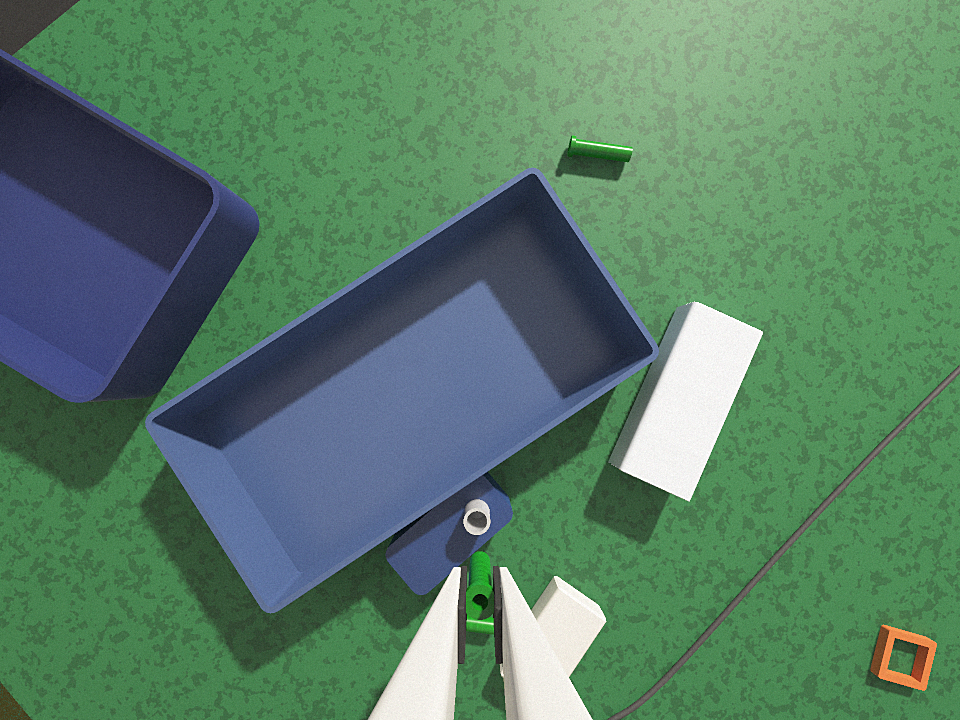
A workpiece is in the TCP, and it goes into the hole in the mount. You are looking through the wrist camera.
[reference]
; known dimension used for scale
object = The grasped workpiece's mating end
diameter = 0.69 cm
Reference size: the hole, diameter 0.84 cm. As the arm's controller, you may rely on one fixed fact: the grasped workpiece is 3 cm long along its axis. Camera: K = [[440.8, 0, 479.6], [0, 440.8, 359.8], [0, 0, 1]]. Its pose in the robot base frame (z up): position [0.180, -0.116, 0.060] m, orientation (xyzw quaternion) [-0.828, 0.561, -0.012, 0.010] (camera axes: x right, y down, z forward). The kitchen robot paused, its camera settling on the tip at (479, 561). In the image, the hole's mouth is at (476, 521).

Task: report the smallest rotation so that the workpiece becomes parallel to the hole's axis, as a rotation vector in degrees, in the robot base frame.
[1, -2, 0]

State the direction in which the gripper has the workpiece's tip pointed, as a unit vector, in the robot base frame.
[-0.04, -0.02, -1.00]

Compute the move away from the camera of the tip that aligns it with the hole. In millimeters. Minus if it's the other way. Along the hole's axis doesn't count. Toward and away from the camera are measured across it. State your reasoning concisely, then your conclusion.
Tip at (479, 561), hole at (476, 521)
Gap along the axis ≈ 31.3 mm
Pushed straight in, it lands at (479, 529)
Its miss has a component of 7.8 px farther from the camera
Scale that way ≈ 2.46 px/mm
Offset = 7.8 / 2.46 = 3.2 mm
Answer: -3.2

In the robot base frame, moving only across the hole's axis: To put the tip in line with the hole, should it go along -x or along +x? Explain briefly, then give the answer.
Move right ≈ -1.0 mm, along [0.38, -0.92, 0.00]
Move farther from the camera ≈ -3.2 mm, along [-0.92, -0.38, 0.00]
x: -1.0 × 0.38 + -3.2 × -0.92 = 2.6 mm
Answer: +x

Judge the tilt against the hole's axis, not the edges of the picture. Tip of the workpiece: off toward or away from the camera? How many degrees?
Away, 3°

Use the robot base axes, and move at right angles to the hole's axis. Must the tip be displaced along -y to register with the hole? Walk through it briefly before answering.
Move right ≈ -1.0 mm, along [0.38, -0.92, 0.00]
Move farther from the camera ≈ -3.2 mm, along [-0.92, -0.38, 0.00]
y: -1.0 × -0.92 + -3.2 × -0.38 = 2.1 mm
Answer: No

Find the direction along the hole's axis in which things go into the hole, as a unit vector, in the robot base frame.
[0.00, 0.00, -1.00]

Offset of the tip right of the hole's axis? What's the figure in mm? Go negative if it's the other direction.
1.0

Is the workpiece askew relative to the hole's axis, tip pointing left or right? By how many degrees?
0 degrees
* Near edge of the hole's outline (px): (476, 511)
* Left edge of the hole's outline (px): (466, 521)
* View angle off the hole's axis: 18 degrees
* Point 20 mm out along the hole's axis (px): (477, 539)
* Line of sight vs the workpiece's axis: 20 degrees
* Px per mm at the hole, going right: 2.4
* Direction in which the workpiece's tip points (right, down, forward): [0.00, 0.08, 1.00]
